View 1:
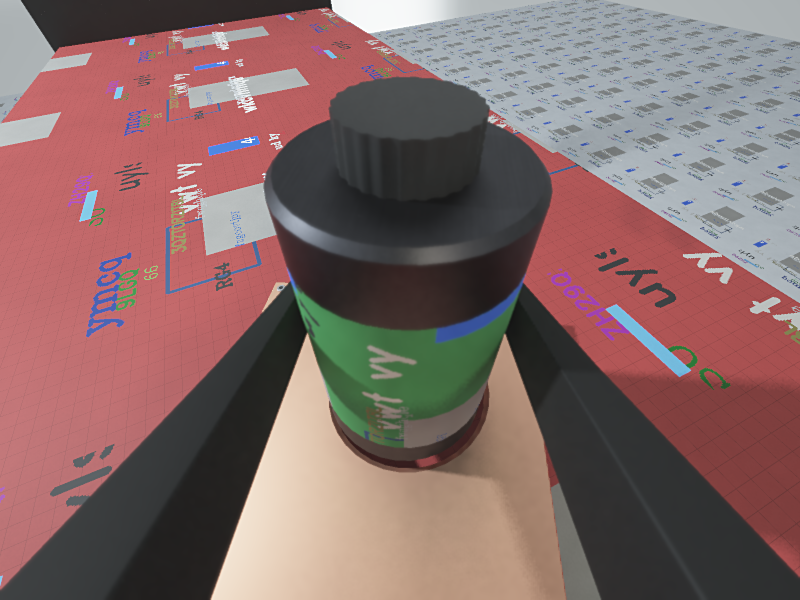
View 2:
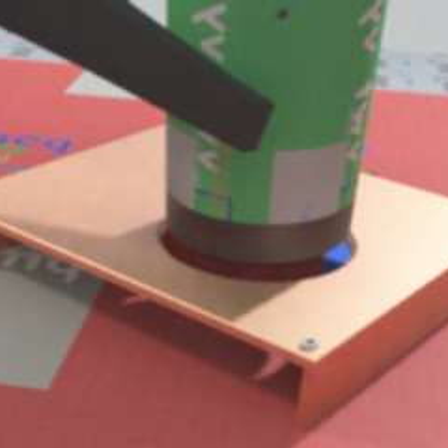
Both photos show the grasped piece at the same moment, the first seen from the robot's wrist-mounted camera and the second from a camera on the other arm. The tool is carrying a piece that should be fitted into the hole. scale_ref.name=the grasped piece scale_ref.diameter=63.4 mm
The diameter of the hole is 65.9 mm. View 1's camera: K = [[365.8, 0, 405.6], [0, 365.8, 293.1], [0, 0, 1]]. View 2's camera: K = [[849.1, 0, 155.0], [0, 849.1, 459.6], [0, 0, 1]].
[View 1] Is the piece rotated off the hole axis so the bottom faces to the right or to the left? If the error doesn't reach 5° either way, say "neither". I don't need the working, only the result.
neither

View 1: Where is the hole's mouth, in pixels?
(408, 387)

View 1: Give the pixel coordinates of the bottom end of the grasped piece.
(404, 385)

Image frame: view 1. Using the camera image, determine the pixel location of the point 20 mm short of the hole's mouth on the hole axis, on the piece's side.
(406, 363)

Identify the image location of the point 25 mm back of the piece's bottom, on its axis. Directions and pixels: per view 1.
(405, 353)

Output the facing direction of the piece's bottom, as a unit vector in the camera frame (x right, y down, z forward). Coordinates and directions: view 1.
[-0.01, 0.67, 0.74]

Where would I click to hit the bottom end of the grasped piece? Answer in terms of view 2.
(257, 224)

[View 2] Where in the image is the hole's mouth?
(256, 236)

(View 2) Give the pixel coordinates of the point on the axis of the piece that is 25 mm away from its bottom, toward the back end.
(263, 152)

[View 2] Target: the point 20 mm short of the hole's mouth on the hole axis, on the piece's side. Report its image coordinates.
(262, 179)

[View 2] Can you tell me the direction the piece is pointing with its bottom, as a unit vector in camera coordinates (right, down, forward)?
[0.00, 0.75, 0.66]

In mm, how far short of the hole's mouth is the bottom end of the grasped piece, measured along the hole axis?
4 mm

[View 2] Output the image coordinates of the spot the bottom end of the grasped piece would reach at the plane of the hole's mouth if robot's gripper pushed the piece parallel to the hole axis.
(256, 234)

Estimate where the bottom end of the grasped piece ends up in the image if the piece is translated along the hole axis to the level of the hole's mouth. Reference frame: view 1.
(405, 389)
